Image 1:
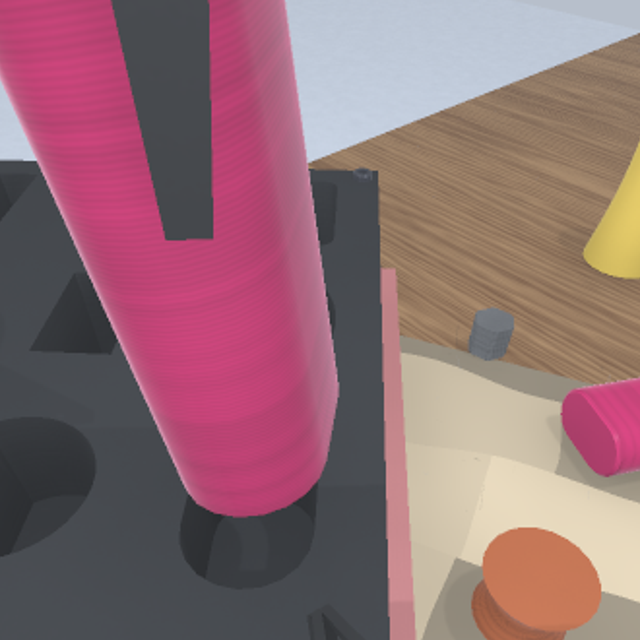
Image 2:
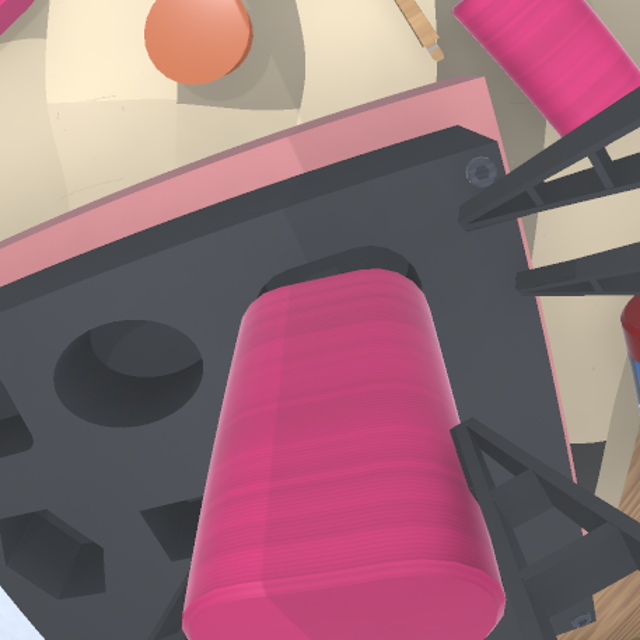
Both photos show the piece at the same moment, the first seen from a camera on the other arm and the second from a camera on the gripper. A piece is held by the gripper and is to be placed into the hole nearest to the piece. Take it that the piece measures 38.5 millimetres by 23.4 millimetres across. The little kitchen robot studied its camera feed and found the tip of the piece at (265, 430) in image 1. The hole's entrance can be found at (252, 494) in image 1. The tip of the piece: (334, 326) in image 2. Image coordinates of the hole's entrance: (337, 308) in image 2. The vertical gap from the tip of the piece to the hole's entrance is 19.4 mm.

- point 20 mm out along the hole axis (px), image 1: (243, 425)
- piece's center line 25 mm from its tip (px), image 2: (335, 405)
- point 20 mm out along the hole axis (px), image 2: (339, 344)
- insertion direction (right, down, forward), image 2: [-0.10, -0.32, 0.94]
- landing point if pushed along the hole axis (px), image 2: (334, 293)
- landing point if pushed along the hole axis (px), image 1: (271, 497)
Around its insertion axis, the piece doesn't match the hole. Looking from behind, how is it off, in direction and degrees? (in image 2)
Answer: Clockwise by 5°
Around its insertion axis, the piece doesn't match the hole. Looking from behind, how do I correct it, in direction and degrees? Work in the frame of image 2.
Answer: Counter-clockwise by 5°
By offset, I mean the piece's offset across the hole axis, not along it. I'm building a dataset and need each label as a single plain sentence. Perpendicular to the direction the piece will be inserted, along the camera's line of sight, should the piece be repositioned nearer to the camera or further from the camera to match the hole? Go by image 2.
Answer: It should be repositioned further from the camera.
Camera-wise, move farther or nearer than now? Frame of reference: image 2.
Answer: Farther
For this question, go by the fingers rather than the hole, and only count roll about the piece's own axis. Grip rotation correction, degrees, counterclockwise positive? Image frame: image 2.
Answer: +17°
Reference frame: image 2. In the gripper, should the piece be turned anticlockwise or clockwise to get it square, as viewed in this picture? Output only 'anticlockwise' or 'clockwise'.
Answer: anticlockwise
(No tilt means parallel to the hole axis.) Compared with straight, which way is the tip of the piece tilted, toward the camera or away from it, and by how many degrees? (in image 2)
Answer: Toward the camera, 9°
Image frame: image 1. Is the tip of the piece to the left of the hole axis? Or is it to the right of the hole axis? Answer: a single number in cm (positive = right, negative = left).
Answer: +0.36
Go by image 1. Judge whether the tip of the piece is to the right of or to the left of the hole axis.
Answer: right
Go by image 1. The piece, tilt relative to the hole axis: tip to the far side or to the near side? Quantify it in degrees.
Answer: 5 degrees to the near side
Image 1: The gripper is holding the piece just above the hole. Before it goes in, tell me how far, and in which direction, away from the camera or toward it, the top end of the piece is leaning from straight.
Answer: 5 degrees, away from the camera
